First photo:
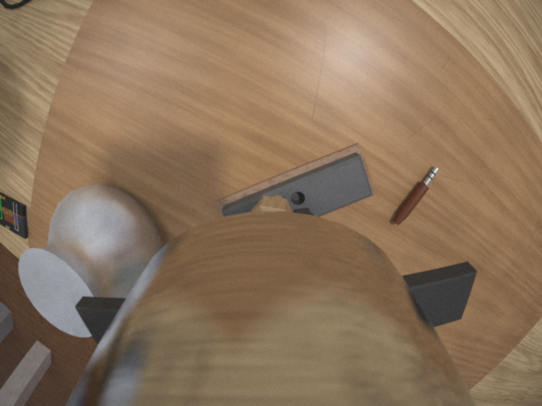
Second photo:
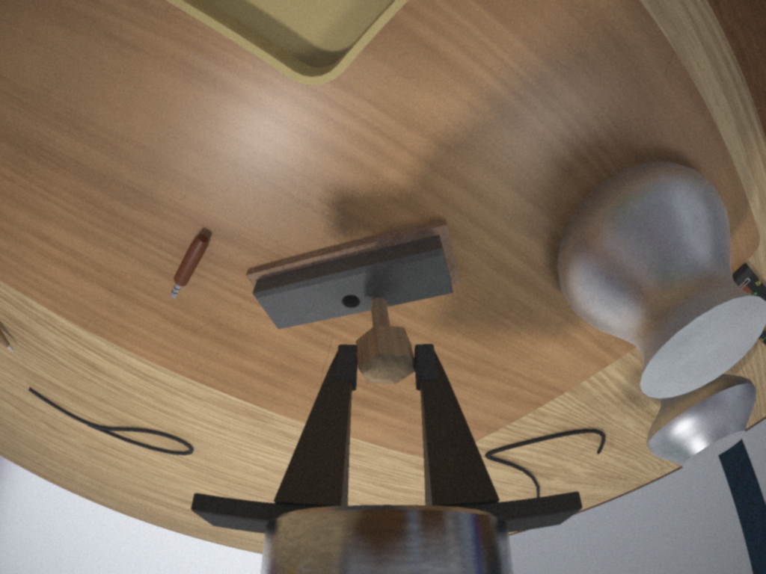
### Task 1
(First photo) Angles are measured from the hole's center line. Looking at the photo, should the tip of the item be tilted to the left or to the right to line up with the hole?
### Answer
To the left.
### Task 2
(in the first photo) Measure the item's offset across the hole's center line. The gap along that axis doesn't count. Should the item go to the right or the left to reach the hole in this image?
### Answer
The right
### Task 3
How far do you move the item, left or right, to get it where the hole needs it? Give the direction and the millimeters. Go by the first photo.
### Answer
11 mm right
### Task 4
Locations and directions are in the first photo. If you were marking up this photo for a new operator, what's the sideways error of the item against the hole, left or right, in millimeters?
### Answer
Left, 11 mm
